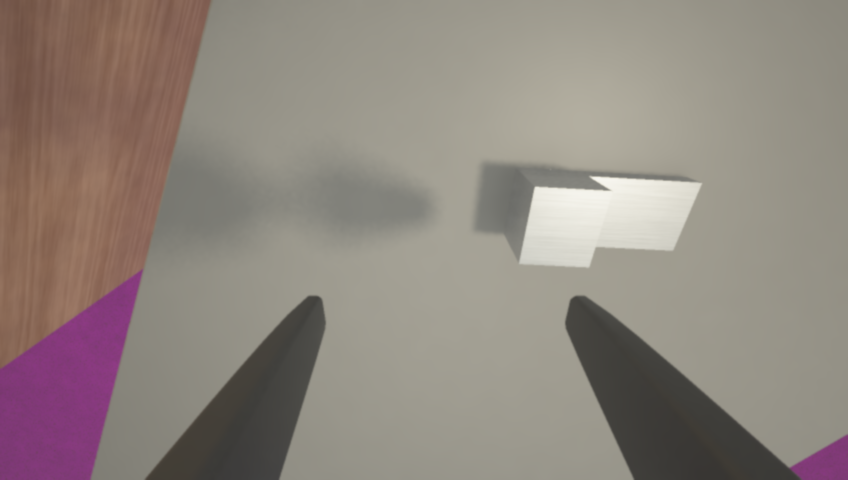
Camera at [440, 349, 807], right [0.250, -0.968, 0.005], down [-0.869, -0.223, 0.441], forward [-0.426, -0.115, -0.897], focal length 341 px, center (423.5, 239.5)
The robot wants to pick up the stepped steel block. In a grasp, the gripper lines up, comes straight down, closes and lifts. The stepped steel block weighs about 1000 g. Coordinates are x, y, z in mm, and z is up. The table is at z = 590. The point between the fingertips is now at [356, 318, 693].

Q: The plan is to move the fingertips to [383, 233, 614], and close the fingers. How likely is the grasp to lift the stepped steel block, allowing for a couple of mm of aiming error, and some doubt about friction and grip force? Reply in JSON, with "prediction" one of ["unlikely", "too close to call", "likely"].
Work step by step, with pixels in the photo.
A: Open fingertips: [499, 223] and [662, 223]
Their height above the table: 24 mm
Way in: clear.
The fingers overlap it by 18 mm from their tips.
Width at the pads: 42 mm
Once gripped, the pads press on it head-on.
Weight: about 1000 g
Center of mass: [578, 214], 20 mm horizontally from the middle of where it's gripped
The pads can hold that.
Answer: {"prediction": "likely"}

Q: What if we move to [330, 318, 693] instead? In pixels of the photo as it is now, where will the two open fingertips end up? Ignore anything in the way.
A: [316, 357] and [542, 356]
